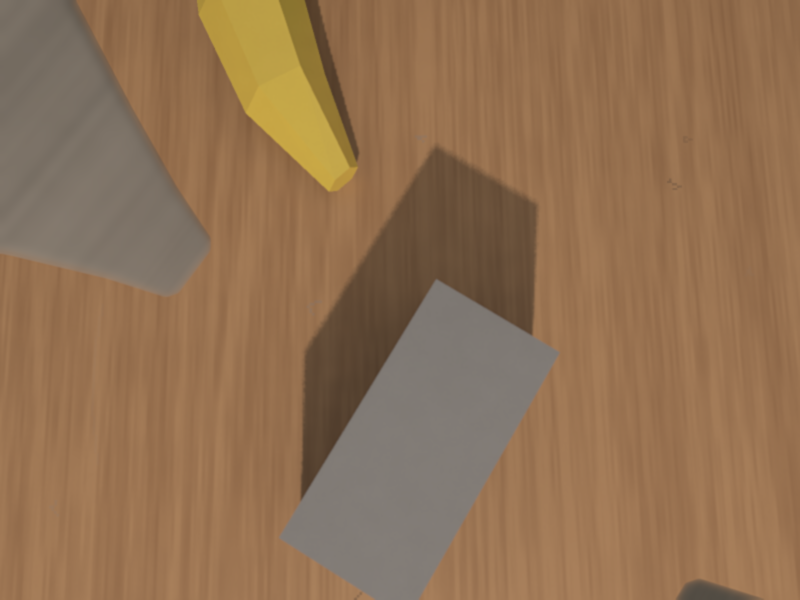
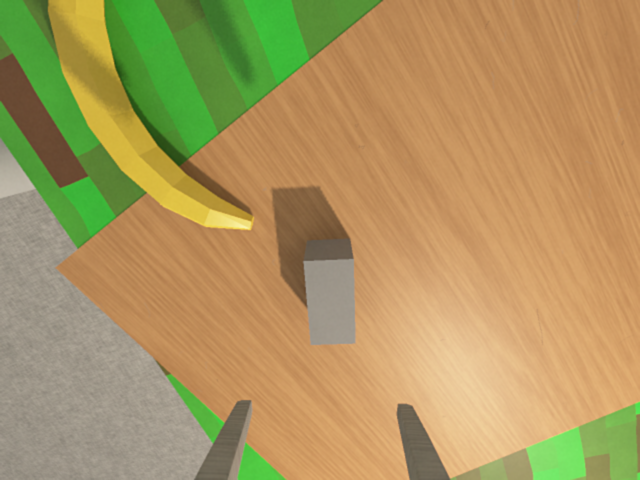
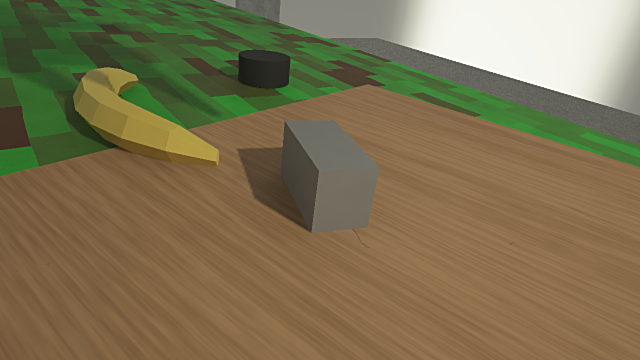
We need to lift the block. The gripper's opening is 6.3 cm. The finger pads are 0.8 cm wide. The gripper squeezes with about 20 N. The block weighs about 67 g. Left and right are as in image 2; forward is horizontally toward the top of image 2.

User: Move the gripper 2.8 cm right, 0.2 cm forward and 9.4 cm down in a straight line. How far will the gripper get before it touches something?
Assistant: About 8.8 cm
